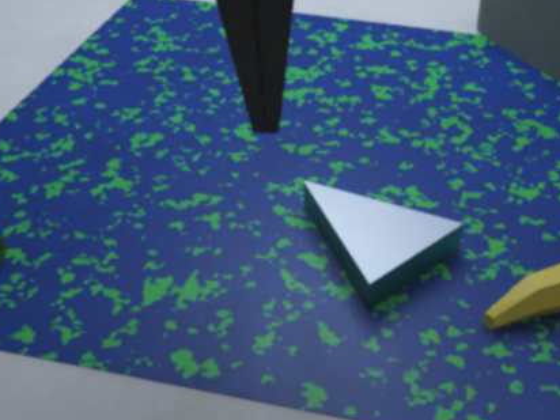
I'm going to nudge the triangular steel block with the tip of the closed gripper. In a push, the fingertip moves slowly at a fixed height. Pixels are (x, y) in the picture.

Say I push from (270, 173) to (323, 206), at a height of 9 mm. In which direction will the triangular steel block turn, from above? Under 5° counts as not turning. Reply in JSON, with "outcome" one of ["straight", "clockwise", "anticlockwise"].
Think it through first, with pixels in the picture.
In the picture, it goes mostly right.
The center of mass is at (376, 240).
The push's line passes through the center of mass.
Pushing right, through the center of mass, slides it with almost no turn.
Answer: {"outcome": "straight"}
